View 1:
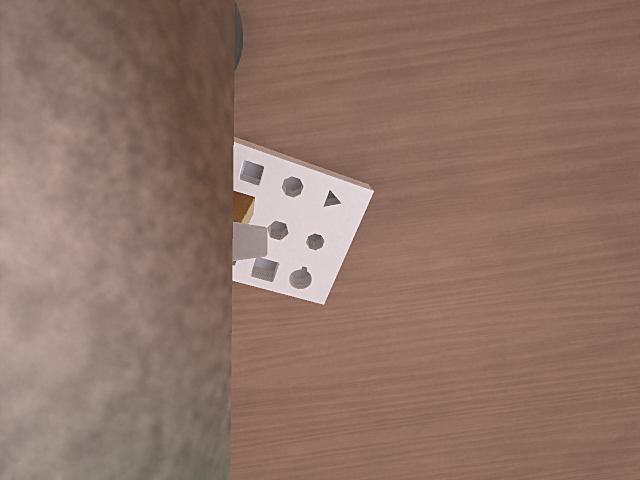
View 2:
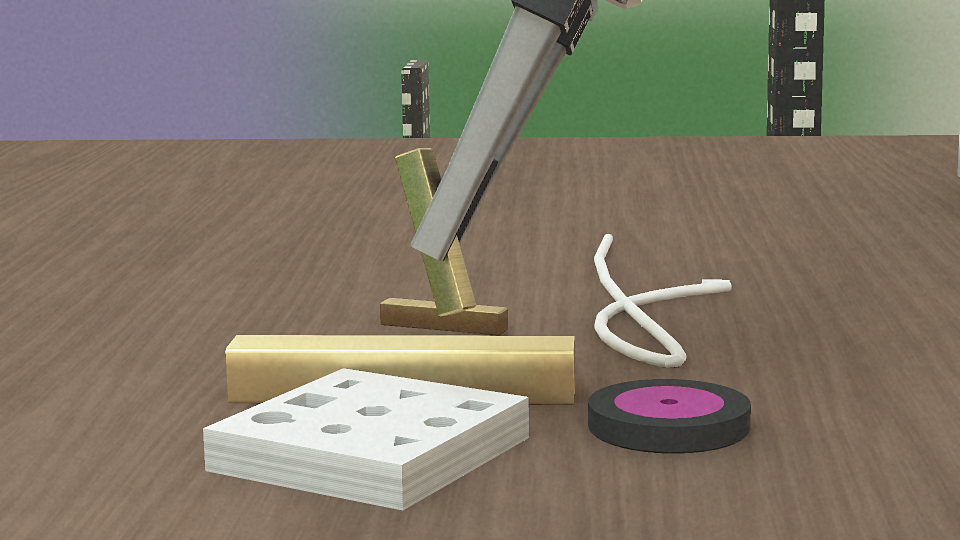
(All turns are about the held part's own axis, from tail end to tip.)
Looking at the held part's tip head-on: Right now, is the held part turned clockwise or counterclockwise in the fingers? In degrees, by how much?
Counterclockwise, 21°
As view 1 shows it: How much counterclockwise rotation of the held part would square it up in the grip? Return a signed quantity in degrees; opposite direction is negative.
21
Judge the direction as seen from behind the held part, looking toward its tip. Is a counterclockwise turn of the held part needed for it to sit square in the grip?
Yes
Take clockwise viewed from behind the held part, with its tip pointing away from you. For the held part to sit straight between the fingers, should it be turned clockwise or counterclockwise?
Counterclockwise
